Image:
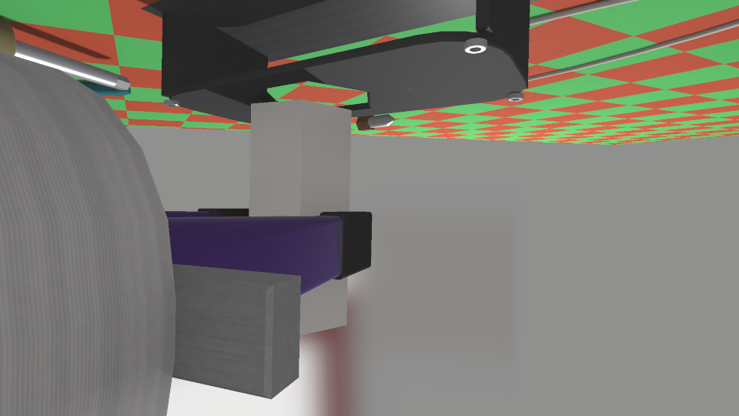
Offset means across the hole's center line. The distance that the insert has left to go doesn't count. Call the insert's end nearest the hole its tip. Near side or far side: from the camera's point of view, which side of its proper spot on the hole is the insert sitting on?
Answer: Far side
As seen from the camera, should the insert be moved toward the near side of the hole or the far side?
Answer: near
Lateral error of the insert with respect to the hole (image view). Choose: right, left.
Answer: Left
